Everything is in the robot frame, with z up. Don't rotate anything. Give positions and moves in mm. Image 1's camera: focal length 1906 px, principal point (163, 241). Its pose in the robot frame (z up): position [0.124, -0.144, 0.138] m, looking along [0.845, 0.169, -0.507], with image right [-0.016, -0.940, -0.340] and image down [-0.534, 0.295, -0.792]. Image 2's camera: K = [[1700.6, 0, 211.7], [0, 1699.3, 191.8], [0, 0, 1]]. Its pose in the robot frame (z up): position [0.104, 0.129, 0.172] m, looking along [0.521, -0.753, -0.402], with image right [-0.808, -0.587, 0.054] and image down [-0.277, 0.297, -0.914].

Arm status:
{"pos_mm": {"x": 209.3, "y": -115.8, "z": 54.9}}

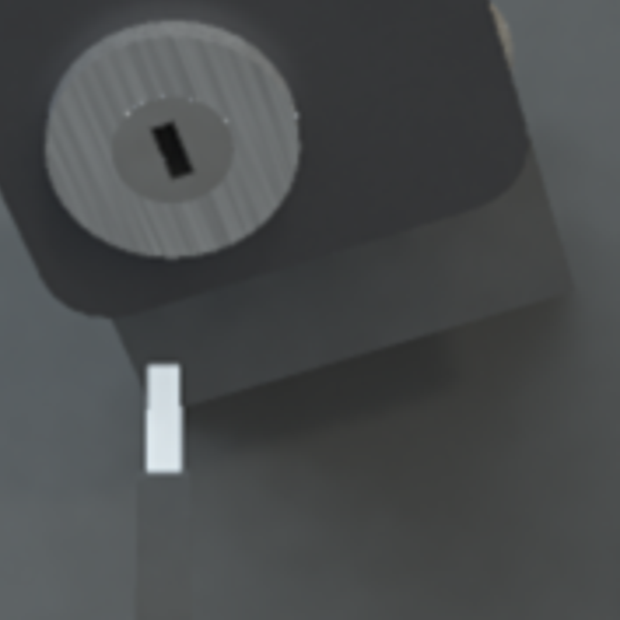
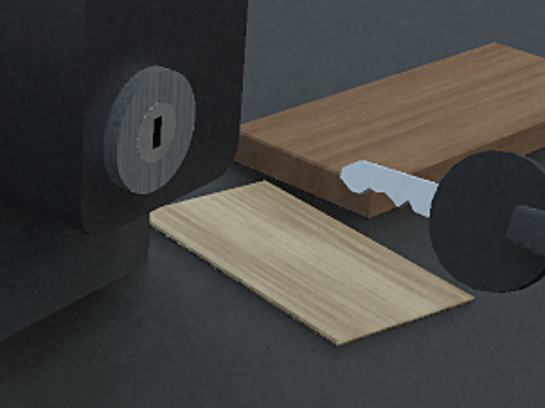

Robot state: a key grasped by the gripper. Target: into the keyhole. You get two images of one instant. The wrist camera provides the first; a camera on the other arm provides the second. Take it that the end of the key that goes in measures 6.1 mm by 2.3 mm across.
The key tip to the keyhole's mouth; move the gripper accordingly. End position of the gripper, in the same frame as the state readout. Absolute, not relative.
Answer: {"x": 251.8, "y": -116.0, "z": 50.8}

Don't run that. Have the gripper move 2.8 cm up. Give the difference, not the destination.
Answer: {"x": 0.0, "y": 0.0, "z": 28.0}
